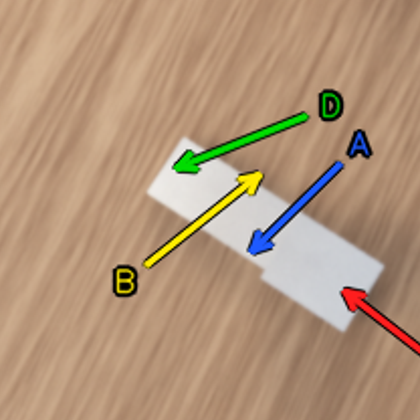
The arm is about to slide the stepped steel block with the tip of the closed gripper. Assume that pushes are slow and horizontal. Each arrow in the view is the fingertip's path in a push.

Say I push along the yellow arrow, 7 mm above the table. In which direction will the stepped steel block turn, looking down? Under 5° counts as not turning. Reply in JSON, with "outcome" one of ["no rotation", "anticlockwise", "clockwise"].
{"outcome": "clockwise"}
